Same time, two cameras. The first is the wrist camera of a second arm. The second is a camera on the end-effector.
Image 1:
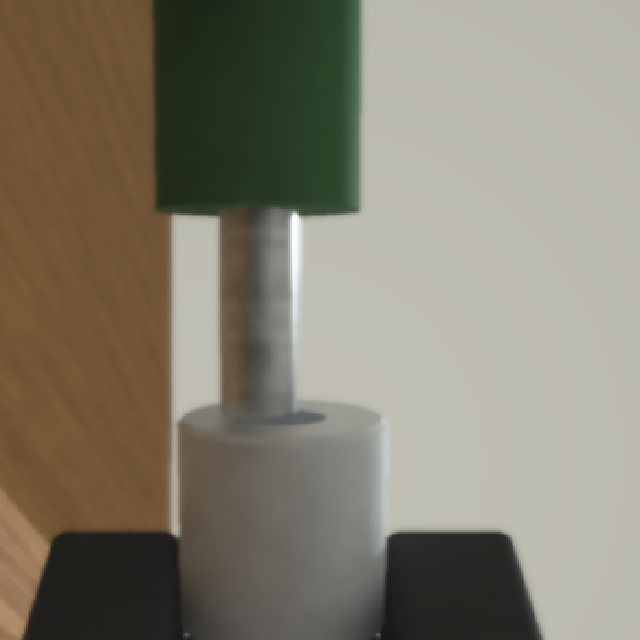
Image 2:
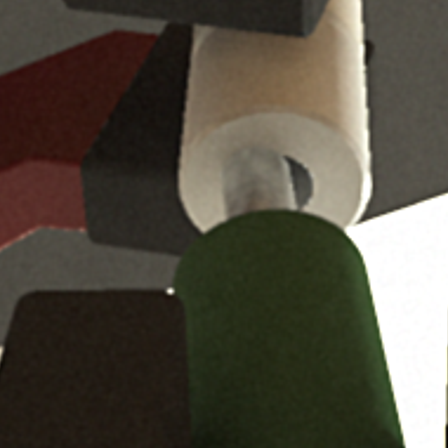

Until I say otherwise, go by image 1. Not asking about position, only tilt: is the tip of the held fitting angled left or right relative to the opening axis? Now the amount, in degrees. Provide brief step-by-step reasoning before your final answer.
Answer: Tip at (258, 414)
20 mm back along its center line: (257, 78)
If it were straight, that would be at (257, 74)
The difference has a component of 0.2 px right
At about 17.06 px/mm, that's 0.2 / 17.06 = 0.0 mm
Its rear end leans asin(0.0 / 20) = 0° that way
Answer: 0 degrees
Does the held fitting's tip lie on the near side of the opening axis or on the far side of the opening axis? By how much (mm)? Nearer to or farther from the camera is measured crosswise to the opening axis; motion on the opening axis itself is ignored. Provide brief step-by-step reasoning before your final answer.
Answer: Image 1: tip at (258, 414), opening at (282, 416)
Image 2: tip at (254, 173), opening at (274, 187)
Let g be the gap along the axis, d the offset away from image 1's camera, and s the offset to the right in image 1
s ≈ -1.5 mm
In image 1 it looks 0.1 mm out along the axis: 0.98 g + 0.19 d = 0.1
In image 2 it looks -1.4 mm across the axis (right is positive): 1.0 d + 0.05 s = -1.4
Solving: g = 0.4 mm, d = -1.3 mm
Answer: 1.3 mm to the near side
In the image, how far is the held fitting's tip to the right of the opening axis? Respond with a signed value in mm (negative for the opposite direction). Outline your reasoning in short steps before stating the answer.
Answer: Tip at (258, 414), opening at (282, 416)
Gap along the axis ≈ 0.4 mm
Pushed straight in, it lands at (258, 420)
Its miss has a component of 23.7 px left
Scale that way ≈ 16.17 px/mm
Offset = 23.7 / 16.17 = 1.5 mm
Answer: -1.5
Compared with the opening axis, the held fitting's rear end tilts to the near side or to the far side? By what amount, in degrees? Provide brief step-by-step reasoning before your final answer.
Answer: If it were straight, the held fitting would be seen about 79° from end-on
It's seen about 85° from end-on
Its rear end leans 85 - 79 = 6° to the far side, so its tip points to the near side
Answer: 6 degrees to the far side
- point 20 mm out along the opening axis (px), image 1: (282, 82)
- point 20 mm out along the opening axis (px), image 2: (269, 387)
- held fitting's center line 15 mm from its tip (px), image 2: (275, 316)
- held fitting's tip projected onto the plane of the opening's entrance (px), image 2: (255, 170)
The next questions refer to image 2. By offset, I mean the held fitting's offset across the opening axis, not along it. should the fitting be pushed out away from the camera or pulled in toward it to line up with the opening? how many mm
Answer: pushed out away from the camera, 1.4 mm
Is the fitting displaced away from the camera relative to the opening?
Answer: No
